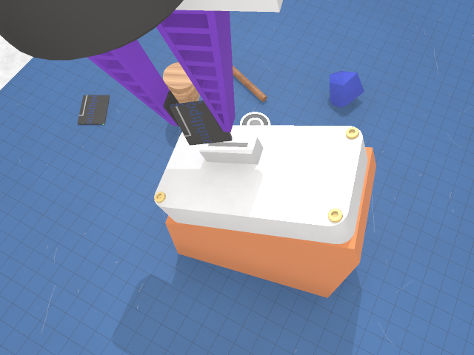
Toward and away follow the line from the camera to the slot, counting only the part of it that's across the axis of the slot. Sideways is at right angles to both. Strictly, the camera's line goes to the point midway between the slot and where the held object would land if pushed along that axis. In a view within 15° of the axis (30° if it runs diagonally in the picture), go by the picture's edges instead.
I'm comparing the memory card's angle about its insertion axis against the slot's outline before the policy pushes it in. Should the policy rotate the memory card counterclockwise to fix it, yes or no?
No.
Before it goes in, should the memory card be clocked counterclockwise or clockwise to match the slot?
clockwise
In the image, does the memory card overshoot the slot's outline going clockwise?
No.
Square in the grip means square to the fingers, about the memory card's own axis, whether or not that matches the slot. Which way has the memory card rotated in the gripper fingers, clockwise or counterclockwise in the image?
Counterclockwise
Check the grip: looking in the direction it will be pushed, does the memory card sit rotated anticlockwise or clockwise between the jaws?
It sits rotated anticlockwise between the jaws.
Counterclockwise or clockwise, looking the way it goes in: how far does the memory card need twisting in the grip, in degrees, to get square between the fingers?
clockwise, 16 degrees
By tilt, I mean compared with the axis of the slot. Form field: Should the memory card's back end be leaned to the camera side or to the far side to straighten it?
The back end should be leaned 6° to the far side.
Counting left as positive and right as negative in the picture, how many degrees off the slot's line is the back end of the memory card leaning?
-7°
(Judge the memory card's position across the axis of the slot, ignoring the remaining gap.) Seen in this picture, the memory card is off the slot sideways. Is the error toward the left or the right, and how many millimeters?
Toward the left, 6.9 mm
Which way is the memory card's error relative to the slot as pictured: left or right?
Left
